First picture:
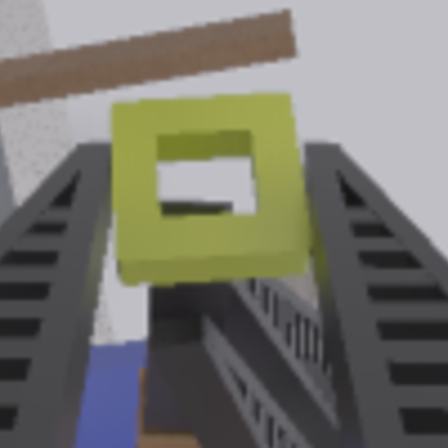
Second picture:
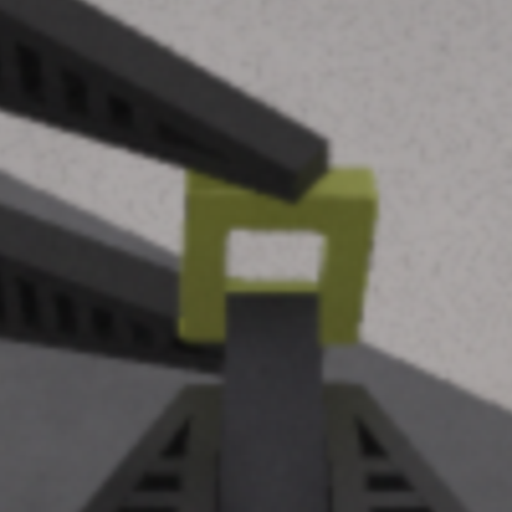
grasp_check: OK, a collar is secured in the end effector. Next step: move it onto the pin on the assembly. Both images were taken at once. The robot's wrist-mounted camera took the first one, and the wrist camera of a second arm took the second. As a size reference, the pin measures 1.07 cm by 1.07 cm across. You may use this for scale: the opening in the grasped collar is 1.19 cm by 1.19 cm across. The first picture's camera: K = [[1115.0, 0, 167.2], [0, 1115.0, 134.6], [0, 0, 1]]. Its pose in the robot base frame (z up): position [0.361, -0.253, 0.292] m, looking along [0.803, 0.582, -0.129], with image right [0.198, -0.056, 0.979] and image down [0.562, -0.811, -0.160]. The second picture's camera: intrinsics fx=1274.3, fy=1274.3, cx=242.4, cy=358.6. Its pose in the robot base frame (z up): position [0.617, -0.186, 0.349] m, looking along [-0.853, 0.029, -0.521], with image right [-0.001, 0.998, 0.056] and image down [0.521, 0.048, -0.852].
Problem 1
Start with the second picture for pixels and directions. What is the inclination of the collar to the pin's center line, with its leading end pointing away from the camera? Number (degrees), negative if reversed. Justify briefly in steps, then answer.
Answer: Leading end at (275, 272)
10 mm back along its center line: (273, 225)
If it were straight, that would be at (275, 221)
The difference has a component of 3.9 px further from the camera
At about 6.15 px/mm, that's 3.9 / 6.15 = 0.6 mm
Its tail end leans asin(0.6 / 10) = 3° that way, so its leading end points nearer to the camera
=> -3
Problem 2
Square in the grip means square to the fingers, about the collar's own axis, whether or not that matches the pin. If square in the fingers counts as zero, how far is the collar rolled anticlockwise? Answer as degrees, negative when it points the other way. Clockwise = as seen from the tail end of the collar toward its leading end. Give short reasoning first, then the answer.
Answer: Across its leading end, its midline runs from (181, 269) to (369, 276)
Square in the fingers, that would run from (181, 274) to (370, 270)
So it's rolled about 4° anticlockwise
=> 4
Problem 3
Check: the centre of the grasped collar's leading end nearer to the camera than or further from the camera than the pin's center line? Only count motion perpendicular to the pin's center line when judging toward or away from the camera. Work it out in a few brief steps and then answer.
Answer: The second picture: leading end at (275, 272), pin at (272, 318)
The first picture: leading end at (206, 200), pin at (192, 230)
Let g be the gap along the axis, d the offset away from the second picture's camera, and s the offset to the right in the second picture
s ≈ 0.4 mm
In the second picture it looks 5.6 mm out along the axis: 0.68 g - 0.73 d = 5.6
In the first picture it looks 1.4 mm across the axis (right is positive): -1.0 d - 0.08 s = 1.4
Solving: g = 6.7 mm, d = -1.4 mm
=> nearer
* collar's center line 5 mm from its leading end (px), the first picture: (206, 178)
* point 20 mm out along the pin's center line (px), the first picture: (201, 141)
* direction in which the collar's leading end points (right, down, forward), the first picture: [0.03, 0.57, 0.82]
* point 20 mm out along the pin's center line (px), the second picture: (272, 213)
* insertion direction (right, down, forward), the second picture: [-0.01, 0.70, -0.71]
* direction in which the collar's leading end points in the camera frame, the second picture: [0.01, 0.66, -0.75]
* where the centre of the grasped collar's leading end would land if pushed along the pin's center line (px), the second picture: (276, 310)
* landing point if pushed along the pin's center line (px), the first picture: (203, 227)
